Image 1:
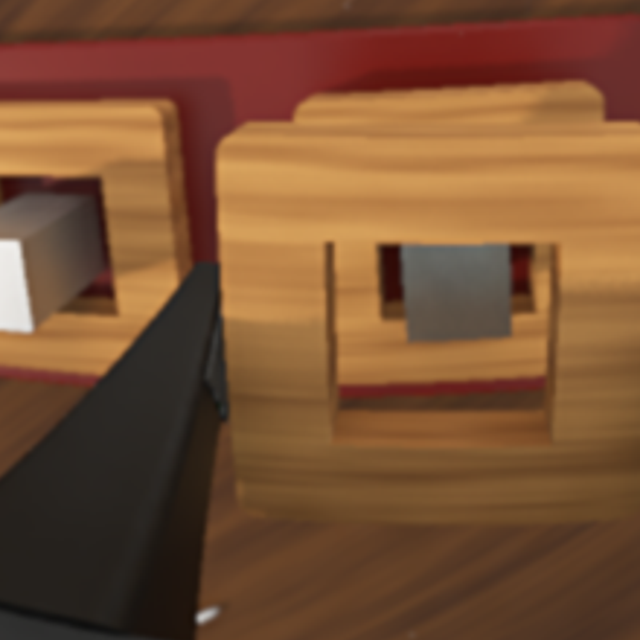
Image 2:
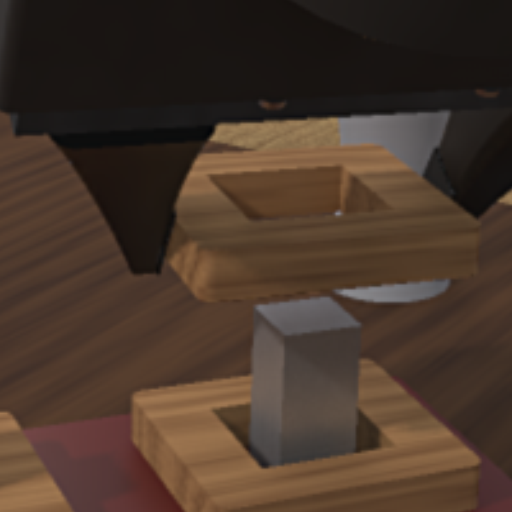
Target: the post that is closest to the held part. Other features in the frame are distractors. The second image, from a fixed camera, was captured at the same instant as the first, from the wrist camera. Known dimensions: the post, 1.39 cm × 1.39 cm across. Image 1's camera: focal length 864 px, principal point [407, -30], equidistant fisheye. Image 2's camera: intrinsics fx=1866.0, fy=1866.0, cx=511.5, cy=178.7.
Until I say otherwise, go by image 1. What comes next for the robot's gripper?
Roll the held part 3 degrees anticlockwise, as seen from its rear end. Then slide it straight on.
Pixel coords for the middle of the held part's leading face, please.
[442, 321]
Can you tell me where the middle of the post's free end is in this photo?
[457, 293]
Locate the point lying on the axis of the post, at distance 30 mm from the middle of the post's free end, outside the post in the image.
[461, 397]
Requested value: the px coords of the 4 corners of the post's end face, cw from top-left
[401, 245], [509, 240], [511, 337], [407, 342]
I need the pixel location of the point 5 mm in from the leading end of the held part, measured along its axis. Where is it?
[442, 337]
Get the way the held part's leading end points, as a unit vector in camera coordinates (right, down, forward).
[0.04, 0.01, 1.00]
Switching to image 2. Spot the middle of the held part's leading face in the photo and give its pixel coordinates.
[296, 240]
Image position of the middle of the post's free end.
[307, 315]
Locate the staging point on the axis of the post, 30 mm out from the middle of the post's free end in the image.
[314, 146]
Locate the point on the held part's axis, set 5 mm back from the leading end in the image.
[297, 212]
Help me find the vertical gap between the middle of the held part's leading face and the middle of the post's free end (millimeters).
13 mm
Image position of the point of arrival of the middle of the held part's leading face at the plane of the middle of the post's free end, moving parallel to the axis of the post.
[293, 313]
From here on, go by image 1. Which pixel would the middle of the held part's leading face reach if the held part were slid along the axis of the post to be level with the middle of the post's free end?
[442, 282]
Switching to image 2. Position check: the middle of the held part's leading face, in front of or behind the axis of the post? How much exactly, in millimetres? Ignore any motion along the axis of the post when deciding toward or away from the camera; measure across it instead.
Behind, 1 mm
